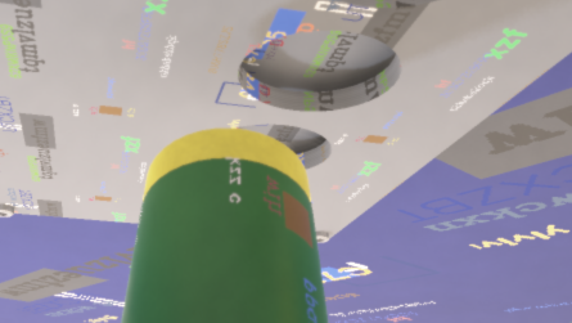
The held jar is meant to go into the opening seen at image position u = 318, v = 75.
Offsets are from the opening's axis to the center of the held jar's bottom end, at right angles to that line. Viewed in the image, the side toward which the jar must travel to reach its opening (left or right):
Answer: Right

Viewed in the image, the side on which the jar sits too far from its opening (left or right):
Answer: Left

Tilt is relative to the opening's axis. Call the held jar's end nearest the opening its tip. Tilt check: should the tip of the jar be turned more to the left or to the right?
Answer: right

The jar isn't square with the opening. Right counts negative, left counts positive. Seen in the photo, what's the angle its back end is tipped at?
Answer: -2°

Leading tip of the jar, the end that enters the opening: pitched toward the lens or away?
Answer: Away

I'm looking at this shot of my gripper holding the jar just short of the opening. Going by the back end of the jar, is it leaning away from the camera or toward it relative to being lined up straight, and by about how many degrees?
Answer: Toward the camera, 21°
